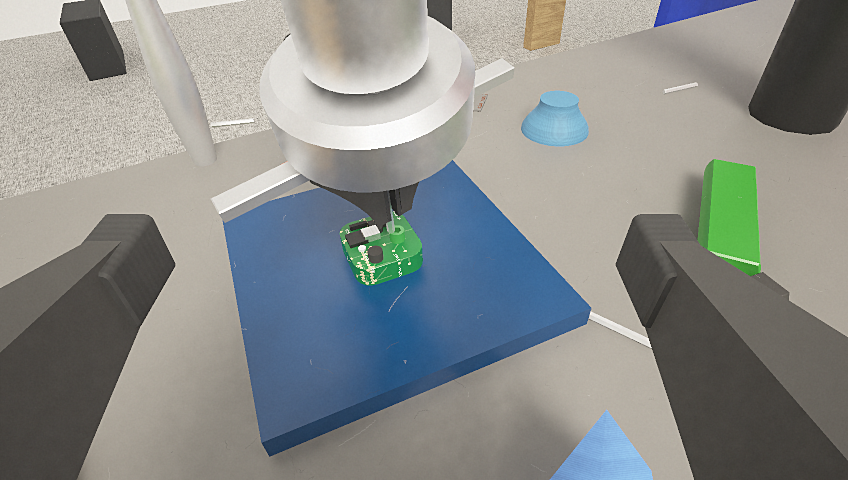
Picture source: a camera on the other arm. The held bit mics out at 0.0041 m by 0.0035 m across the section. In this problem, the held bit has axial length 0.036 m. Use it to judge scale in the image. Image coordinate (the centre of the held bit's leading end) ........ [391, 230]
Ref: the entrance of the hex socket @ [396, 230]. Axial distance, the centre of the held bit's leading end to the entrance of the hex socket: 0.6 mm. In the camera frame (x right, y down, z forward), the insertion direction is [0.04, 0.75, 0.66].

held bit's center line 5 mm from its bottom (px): [390, 225]
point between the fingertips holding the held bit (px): [390, 213]
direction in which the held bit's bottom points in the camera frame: [0.04, 0.55, 0.84]
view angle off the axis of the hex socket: 50 deg
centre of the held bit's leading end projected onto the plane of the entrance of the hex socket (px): [391, 231]
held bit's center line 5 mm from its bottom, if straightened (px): [390, 223]
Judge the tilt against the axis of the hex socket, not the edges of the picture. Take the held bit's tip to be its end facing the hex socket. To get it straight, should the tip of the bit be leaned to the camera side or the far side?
Lean it 15° to the camera side.
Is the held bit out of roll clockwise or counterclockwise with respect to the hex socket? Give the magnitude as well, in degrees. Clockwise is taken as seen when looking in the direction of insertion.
Hard to tell from this view: somewhere between 14 deg clockwise and 32 deg counterclockwise. I'd look again from closer, or from another side.
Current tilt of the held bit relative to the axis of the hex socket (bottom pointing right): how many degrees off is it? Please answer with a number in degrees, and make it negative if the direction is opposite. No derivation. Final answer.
+2
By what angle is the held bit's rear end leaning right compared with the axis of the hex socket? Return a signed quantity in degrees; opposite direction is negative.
-2
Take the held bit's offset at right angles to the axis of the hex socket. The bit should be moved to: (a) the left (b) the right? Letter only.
b
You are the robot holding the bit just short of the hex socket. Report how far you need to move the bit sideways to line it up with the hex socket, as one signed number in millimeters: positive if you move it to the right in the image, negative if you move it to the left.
+3 mm
